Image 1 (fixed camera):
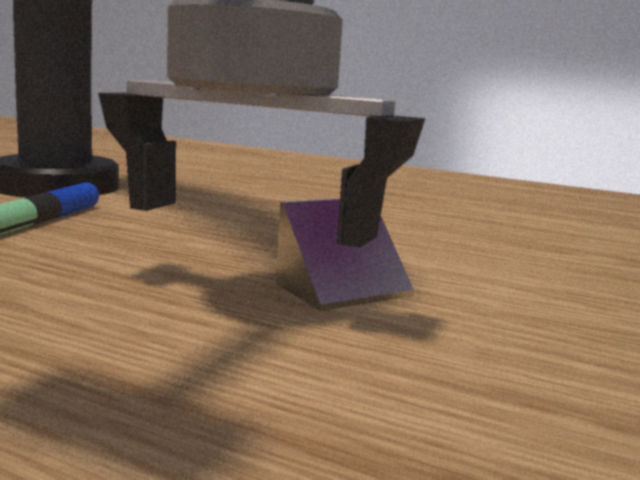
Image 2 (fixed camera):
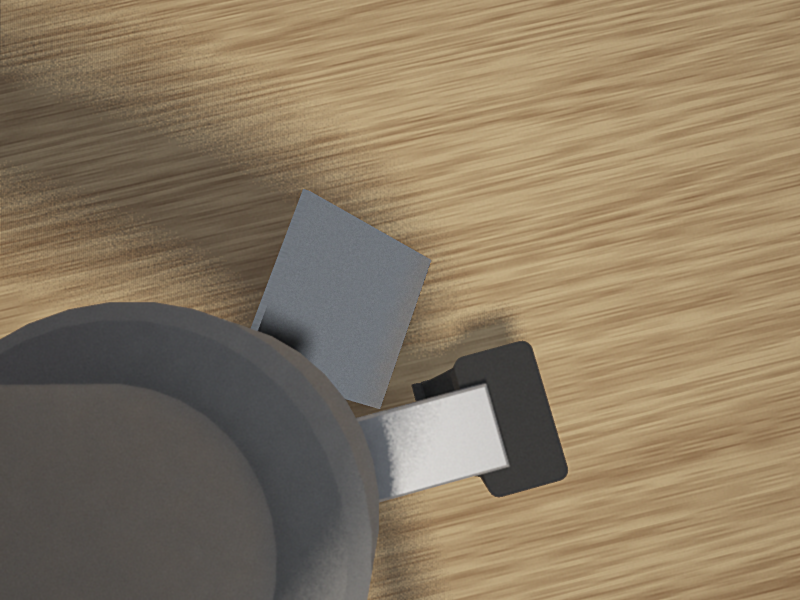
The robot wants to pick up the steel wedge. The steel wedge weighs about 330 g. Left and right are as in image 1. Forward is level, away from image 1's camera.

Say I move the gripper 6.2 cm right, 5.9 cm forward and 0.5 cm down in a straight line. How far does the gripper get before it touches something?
All the way
